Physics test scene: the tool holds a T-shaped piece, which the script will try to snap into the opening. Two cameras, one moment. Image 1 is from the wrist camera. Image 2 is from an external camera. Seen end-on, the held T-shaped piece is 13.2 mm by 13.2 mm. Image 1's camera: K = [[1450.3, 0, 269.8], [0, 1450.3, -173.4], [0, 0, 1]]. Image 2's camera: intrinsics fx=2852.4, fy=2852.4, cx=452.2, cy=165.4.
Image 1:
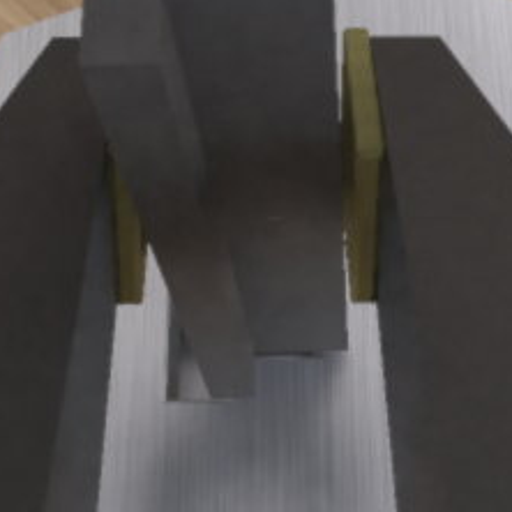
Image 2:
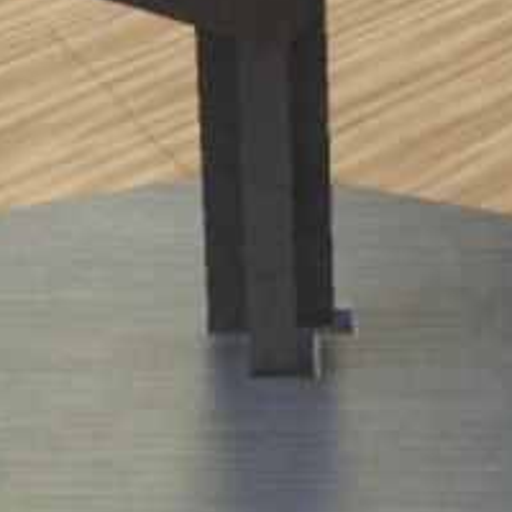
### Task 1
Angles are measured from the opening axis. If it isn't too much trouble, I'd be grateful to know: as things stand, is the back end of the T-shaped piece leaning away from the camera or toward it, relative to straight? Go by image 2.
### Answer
Away

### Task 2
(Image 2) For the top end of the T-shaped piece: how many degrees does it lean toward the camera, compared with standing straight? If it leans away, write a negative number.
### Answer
-4°

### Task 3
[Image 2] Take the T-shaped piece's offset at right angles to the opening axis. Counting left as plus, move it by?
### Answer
-1.1 mm

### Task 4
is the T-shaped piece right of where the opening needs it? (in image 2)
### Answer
no

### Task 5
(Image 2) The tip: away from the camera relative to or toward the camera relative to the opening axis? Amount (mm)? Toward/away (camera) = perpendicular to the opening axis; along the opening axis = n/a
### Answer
Toward, 3.3 mm

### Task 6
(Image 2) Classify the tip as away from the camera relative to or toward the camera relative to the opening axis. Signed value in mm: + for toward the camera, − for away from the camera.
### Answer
3.3

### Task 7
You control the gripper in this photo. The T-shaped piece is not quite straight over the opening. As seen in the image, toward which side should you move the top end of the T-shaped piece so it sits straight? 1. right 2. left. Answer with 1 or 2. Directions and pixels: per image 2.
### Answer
1

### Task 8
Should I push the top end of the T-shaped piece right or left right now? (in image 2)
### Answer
Right
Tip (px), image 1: [279, 325]
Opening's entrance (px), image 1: [245, 319]
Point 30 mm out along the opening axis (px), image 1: [244, 205]
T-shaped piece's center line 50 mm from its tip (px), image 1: [243, 131]
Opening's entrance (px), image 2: [282, 339]
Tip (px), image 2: [272, 339]
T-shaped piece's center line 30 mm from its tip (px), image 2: [262, 68]
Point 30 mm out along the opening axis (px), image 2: [286, 79]
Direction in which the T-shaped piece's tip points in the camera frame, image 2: [0.01, 0.92, 0.38]
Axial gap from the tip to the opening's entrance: 1.9 mm
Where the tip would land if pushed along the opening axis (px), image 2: [271, 355]
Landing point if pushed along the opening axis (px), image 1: [279, 331]

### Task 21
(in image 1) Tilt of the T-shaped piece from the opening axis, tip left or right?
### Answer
Right
